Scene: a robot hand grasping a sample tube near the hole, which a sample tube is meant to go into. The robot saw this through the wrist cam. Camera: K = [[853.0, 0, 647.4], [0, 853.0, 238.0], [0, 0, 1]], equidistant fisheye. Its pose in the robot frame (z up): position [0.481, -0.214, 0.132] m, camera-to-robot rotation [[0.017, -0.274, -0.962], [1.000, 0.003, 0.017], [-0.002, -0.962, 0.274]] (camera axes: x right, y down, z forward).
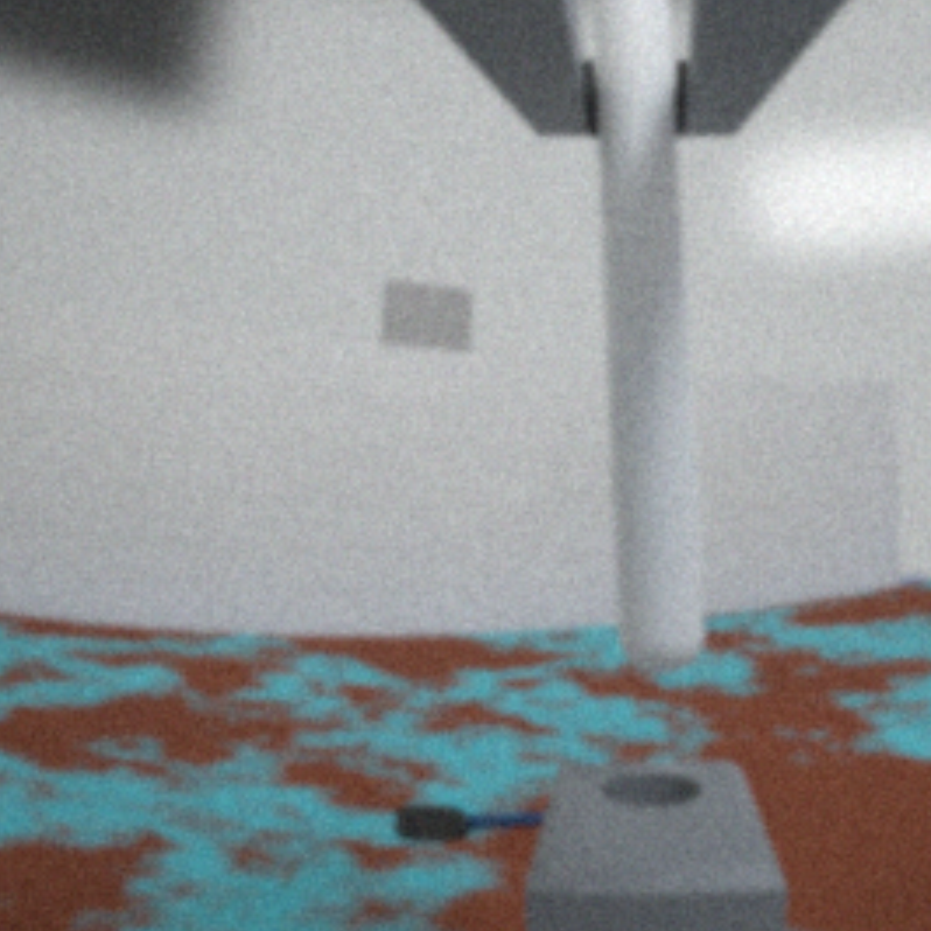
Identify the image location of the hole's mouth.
x=651, y=789
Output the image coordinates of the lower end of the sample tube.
x=663, y=672
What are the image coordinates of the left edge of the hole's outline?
x=600, y=789
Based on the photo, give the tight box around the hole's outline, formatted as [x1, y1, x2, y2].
[601, 773, 701, 807]
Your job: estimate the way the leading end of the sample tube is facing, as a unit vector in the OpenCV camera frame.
[0.05, 0.96, -0.27]
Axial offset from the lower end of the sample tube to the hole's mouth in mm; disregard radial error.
16.2 mm
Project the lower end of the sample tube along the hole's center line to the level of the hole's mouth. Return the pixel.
x=663, y=789
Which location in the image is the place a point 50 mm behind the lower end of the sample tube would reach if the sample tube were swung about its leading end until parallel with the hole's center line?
x=662, y=284
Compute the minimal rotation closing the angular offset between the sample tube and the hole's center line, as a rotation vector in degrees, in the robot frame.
[-3, 0, 0]
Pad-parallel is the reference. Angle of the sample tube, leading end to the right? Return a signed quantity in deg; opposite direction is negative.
3
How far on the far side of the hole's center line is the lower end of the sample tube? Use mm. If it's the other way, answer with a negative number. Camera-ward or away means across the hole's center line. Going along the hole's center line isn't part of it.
0.1
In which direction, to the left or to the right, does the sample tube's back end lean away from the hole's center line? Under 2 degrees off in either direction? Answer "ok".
Left
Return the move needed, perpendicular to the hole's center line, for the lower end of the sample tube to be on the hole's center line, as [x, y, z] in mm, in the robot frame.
[0.1, -1.5, 0.0]
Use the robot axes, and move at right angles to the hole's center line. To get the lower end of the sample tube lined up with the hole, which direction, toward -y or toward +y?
-y
